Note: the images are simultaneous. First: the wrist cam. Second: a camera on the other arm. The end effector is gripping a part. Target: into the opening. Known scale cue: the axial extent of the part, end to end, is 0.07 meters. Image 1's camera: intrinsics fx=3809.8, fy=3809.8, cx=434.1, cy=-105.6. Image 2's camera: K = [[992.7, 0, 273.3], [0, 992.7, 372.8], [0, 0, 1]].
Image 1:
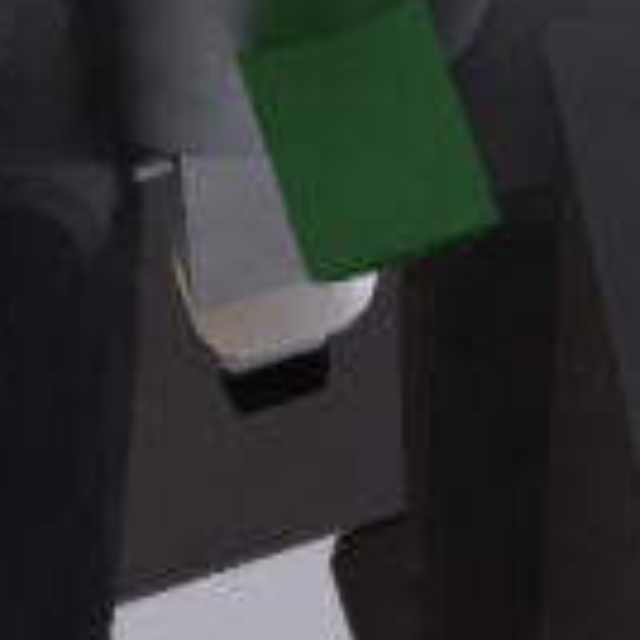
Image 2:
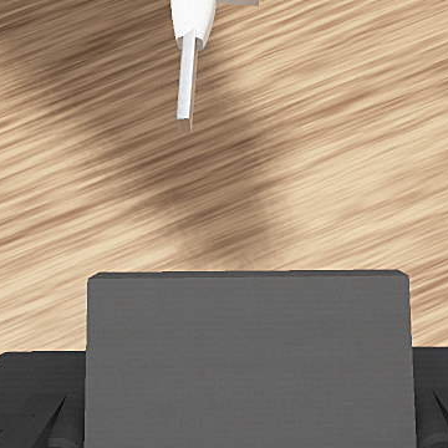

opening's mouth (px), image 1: [276, 379]
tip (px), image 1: [272, 339]
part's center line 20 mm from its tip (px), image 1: [275, 231]
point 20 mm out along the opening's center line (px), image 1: [277, 341]
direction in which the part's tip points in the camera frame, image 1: [-0.05, 0.27, 0.96]
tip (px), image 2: [183, 125]
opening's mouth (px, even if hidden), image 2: [184, 332]
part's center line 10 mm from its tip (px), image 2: [190, 38]
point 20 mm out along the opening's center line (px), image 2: [184, 148]
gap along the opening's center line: 22.7 mm
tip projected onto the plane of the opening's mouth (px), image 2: [183, 333]
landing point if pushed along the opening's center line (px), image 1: [271, 382]
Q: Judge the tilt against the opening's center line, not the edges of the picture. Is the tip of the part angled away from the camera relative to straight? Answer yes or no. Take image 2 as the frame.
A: yes
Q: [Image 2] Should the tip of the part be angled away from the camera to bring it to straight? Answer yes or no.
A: no
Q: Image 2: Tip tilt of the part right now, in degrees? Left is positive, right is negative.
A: +4.2°
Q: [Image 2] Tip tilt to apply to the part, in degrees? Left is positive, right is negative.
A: -4.2°
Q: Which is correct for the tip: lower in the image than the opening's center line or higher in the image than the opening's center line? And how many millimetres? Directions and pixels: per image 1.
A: 0.1 mm lower
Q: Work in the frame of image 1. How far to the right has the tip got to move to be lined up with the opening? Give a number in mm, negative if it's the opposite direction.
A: 0.2
